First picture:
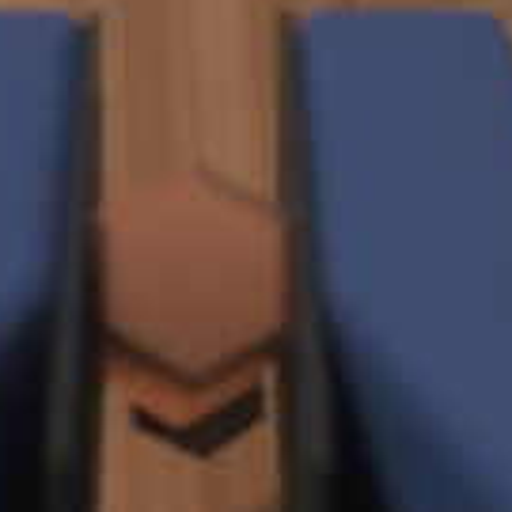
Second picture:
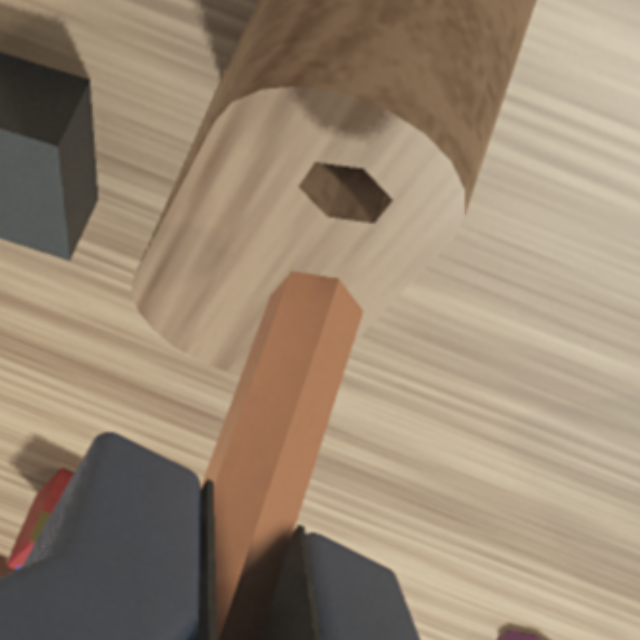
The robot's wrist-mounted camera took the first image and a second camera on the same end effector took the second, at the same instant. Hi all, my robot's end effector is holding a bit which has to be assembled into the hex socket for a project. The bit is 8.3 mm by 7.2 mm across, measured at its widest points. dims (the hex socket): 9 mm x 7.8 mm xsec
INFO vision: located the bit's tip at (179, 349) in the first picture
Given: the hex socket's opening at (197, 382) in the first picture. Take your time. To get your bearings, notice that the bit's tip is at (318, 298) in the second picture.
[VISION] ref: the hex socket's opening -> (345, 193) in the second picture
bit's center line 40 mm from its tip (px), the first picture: (191, 292)
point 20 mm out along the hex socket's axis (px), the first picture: (198, 310)
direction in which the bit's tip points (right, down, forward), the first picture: [-0.02, 0.20, 0.98]
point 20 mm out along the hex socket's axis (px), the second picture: (275, 378)
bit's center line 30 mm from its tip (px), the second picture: (217, 591)
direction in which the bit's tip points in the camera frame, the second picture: [0.30, -0.80, 0.52]
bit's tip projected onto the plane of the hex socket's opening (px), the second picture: (355, 197)
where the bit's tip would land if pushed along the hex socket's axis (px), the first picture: (180, 387)
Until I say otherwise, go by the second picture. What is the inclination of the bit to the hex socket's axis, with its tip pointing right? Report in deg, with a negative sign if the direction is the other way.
-1
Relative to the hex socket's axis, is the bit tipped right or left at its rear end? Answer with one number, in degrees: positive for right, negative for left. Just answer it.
+1
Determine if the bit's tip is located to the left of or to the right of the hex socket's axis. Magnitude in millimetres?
right, 1.0 mm
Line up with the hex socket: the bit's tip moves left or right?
left
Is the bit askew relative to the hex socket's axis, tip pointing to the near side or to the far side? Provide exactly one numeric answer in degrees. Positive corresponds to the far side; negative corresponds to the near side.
+8
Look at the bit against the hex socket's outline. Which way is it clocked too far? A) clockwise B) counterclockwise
A
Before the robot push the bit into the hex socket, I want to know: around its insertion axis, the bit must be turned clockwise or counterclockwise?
Counterclockwise
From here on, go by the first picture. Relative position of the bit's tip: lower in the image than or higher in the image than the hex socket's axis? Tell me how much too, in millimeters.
lower, 0.3 mm
